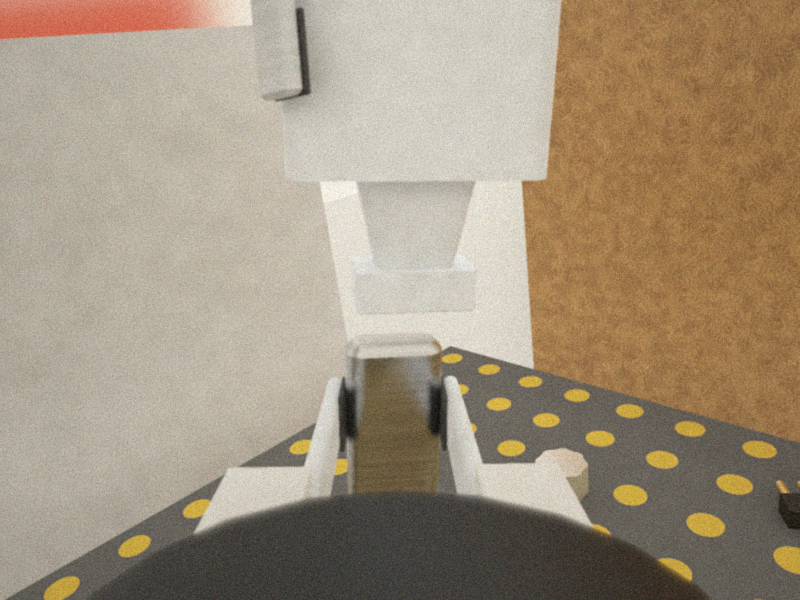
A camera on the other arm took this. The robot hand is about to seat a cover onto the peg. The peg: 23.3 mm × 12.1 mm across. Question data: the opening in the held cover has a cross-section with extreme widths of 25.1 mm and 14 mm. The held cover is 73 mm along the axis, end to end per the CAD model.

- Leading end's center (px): (411, 301)
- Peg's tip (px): (393, 339)
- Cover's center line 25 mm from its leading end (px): (413, 200)
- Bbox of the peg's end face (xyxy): [353, 332, 433, 346]
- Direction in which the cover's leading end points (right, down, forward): [-0.01, 0.95, 0.31]
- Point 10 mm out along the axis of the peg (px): (393, 299)
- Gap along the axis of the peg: 7.3 mm
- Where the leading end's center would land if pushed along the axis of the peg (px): (411, 329)
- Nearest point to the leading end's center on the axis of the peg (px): (393, 310)
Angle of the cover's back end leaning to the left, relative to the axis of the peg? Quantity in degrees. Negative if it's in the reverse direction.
0
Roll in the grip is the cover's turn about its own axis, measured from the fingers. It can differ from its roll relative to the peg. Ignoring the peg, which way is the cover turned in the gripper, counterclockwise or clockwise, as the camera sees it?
It's turned clockwise in the gripper.
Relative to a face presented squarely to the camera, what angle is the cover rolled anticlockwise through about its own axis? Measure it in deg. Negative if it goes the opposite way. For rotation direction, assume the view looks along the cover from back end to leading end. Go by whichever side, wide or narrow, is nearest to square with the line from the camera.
9
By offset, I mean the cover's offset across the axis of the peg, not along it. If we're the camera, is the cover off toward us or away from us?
away from us
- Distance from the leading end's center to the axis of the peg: 8.0 mm
